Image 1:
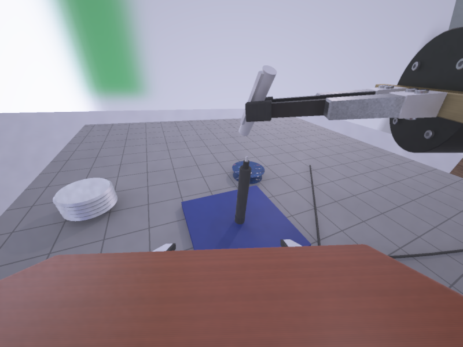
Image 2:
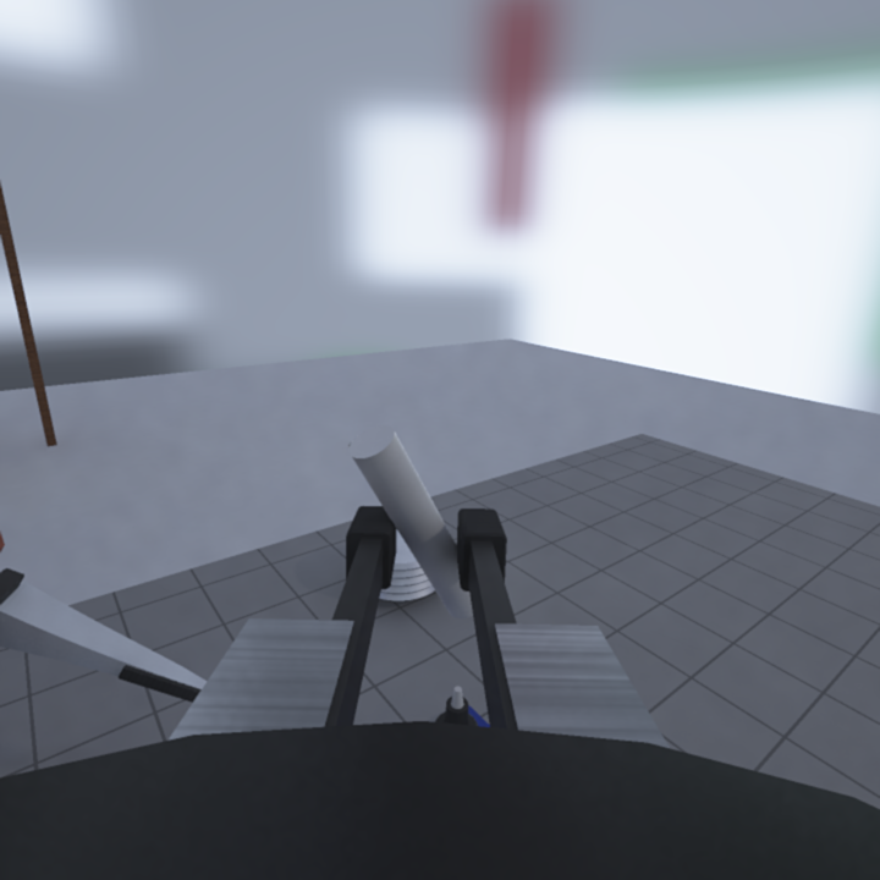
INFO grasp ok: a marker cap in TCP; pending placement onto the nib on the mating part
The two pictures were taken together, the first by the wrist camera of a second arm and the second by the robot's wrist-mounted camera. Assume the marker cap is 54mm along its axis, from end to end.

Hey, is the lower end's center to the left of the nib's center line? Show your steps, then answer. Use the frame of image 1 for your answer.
Lower end at (243, 132), nib at (246, 156)
Gap along the axis ≈ 22.3 mm
Pushed straight on, it lands at (241, 155)
Its miss has a component of 5.4 px to the left
Scale that way ≈ 1.06 px/mm
Offset = 5.4 / 1.06 = 5.1 mm
So: yes
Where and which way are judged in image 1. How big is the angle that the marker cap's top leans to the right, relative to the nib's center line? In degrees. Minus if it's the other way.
+13
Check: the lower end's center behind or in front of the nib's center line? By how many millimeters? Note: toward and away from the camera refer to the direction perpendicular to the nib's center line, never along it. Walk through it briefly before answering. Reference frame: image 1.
Image 1: lower end at (243, 132), nib at (246, 156)
Image 2: lower end at (465, 602), nib at (458, 689)
Let g be the gap along the axis, d the offset away from image 1's camera, and s the offset to the right in image 1
s ≈ -5.1 mm
In image 1 it looks 21.0 mm out along the axis: 0.9 g + 0.43 d + 0.01 s = 21.0
In image 2 it looks 0.8 mm across the axis (right is positive): 0.98 d + 0.21 s = 0.8
Solving: g = 22.5 mm, d = 1.9 mm
So: behind, 1.9 mm
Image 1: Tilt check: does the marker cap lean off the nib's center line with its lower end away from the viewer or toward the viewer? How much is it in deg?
away, 26°
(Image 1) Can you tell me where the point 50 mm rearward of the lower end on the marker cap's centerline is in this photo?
(266, 76)
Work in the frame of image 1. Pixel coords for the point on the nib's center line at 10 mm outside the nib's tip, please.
(248, 146)
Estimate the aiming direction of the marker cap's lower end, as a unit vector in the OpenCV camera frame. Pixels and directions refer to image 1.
[-0.25, 0.49, 0.83]
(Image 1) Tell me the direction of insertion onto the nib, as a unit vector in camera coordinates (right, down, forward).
[-0.07, 0.85, 0.53]
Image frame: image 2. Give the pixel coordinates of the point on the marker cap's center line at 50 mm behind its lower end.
(381, 458)
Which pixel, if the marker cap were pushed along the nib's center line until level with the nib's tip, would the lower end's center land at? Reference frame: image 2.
(461, 673)
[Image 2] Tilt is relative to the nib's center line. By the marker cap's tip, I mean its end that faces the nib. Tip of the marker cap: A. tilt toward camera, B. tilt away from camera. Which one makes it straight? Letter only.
A
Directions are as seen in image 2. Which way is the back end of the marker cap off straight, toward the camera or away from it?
Toward the camera, by 20°.
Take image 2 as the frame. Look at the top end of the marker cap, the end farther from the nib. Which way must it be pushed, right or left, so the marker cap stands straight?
Right
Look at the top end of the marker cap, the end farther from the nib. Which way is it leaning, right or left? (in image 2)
Left
